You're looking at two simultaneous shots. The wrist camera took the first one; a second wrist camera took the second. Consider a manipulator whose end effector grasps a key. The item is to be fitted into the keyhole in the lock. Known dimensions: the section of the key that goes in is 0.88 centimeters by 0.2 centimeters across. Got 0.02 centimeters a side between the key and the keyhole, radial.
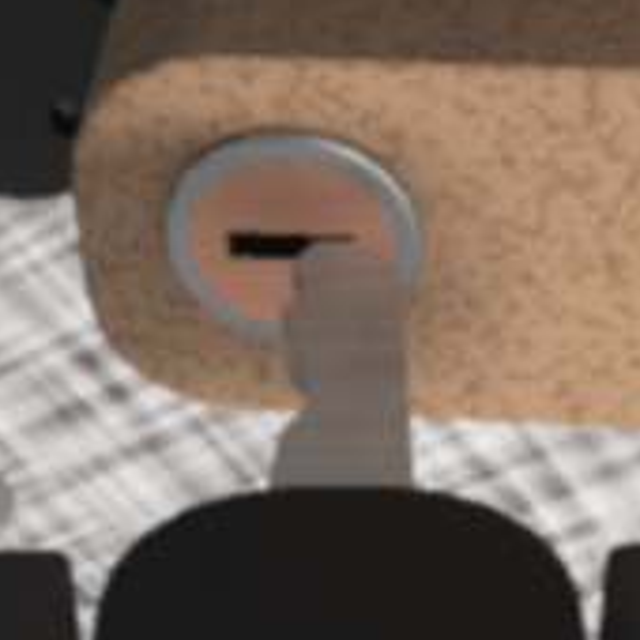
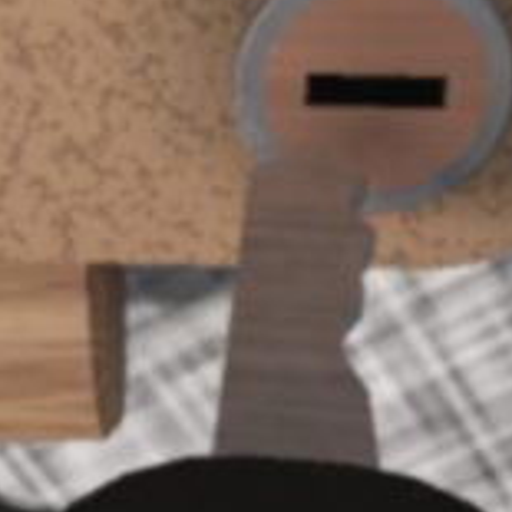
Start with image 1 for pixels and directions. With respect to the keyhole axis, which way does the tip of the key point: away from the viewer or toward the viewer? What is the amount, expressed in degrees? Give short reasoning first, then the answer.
If it were straight, the key would be seen about 39° from end-on
It's seen about 30° from end-on
Its rear end leans 39 - 30 = 9° toward the viewer, so its tip points away from the viewer
Answer: Away, 9 degrees
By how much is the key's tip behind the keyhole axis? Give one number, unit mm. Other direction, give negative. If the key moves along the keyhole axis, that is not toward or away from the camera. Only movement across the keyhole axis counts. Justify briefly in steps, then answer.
Image 1: tip at (335, 254), keyhole at (290, 246)
Image 2: tip at (321, 158), keyhole at (375, 90)
Let g be the gap along the axis, d the offset away from image 1's camera, and s the offset to the right in image 1
s ≈ 3.1 mm
In image 1 it looks 0.0 mm out along the axis: 0.63 g + 0.78 d - 0.01 s = 0.0
In image 2 it looks 3.5 mm out along the axis: 0.43 g - 0.83 d - 0.35 s = 3.5
Solving: g = 4.2 mm, d = -3.3 mm
Answer: -3.3
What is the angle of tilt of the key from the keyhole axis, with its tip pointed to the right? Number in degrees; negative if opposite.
-4
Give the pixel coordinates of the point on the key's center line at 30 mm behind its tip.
(338, 528)
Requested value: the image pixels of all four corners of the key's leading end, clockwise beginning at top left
(315, 241), (354, 241), (354, 266), (316, 267)
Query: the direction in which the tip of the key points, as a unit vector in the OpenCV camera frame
[0.00, -0.64, 0.77]
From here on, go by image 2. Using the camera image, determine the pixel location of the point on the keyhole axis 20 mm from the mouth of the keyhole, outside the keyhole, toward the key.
(407, 246)
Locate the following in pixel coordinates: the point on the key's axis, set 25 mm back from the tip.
(300, 437)
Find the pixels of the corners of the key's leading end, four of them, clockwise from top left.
(301, 144), (343, 147), (341, 173), (300, 170)
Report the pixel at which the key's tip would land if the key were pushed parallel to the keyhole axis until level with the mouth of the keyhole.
(318, 129)
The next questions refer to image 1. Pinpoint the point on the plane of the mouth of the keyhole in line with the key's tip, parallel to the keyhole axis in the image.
(340, 216)
